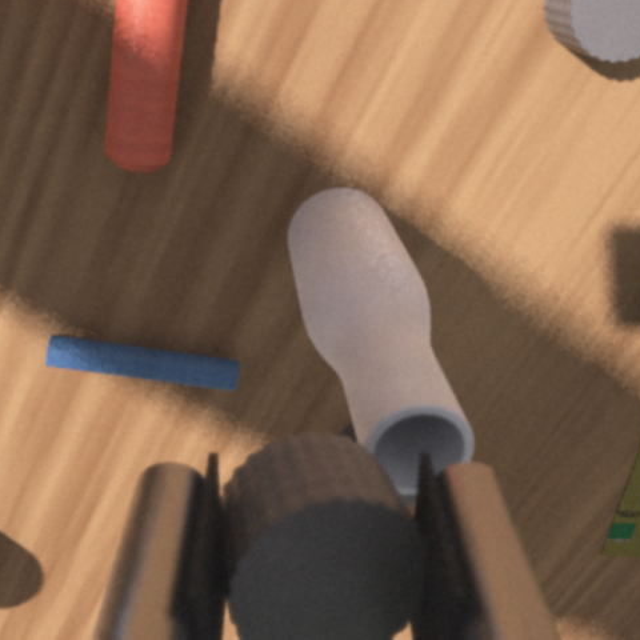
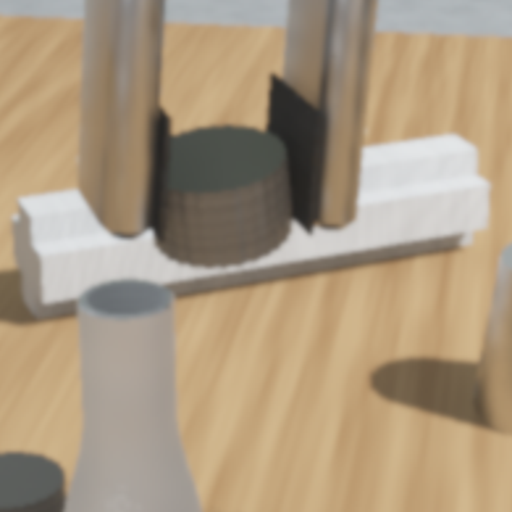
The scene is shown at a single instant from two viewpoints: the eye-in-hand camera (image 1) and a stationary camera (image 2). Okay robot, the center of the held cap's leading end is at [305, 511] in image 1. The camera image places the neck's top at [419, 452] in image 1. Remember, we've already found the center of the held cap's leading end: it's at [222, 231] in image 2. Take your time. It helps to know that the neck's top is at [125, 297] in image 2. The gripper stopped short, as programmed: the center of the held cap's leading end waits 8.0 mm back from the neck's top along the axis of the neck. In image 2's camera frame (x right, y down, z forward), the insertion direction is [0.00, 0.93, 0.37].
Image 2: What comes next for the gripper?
Tilt the held cap's tail end 5 degrees right and 8 degrees away from the camera, pivoting on its leading end. Move the held cap 14 mm left and 5 mm towards the camera. Then guide it straight on.
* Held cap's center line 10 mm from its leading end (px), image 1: [326, 572]
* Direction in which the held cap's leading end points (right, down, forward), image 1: [-0.20, -0.32, 0.93]
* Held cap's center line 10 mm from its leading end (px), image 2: [216, 171]
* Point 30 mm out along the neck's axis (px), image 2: [119, 99]
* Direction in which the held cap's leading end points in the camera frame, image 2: [0.08, 0.87, 0.49]
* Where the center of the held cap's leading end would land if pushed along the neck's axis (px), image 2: [223, 281]
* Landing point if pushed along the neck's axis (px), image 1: [298, 465]
